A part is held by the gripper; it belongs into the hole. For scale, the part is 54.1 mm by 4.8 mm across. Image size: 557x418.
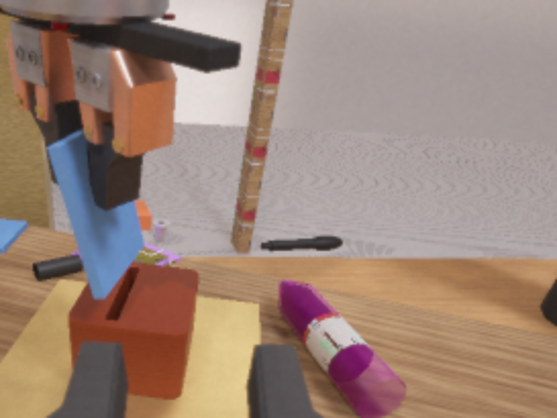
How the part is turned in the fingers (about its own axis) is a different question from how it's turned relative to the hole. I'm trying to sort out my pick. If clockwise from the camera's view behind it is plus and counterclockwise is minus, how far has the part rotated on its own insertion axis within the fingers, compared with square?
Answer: -30°
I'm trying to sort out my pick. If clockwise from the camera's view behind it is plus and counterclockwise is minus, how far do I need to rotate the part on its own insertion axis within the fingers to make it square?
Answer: 30°
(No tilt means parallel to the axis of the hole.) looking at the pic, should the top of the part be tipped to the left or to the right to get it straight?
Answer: right
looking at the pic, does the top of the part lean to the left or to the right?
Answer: left
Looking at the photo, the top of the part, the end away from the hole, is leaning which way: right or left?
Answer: left
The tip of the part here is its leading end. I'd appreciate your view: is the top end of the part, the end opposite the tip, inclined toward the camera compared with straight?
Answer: No
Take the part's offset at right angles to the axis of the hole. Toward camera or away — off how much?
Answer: 10 mm toward the camera.
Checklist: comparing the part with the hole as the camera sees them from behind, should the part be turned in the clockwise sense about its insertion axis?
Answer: No
